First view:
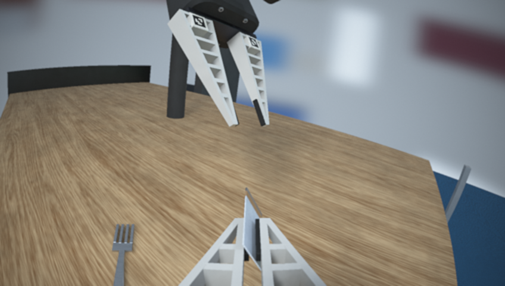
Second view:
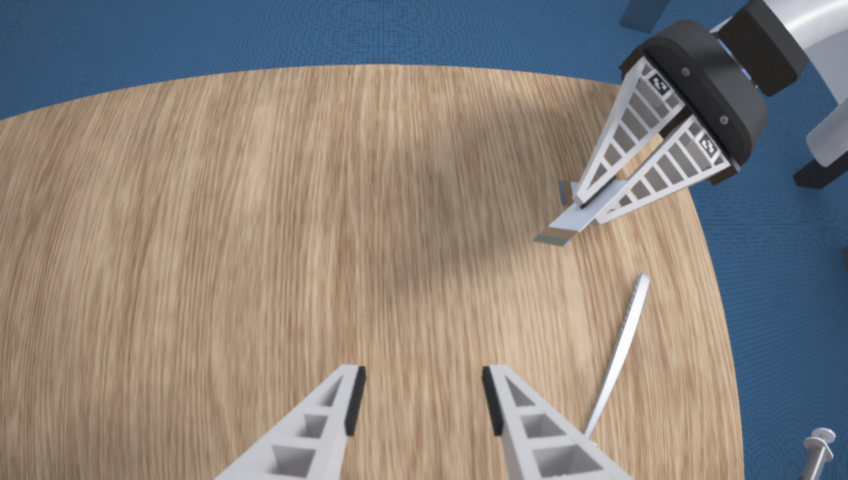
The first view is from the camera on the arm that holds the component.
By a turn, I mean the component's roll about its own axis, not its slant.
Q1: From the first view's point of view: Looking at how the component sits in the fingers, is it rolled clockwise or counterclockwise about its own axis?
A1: counterclockwise
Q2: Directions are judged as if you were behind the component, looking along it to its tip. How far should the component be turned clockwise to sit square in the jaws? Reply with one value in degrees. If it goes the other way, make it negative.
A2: 26
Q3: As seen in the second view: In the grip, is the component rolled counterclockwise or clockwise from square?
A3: clockwise
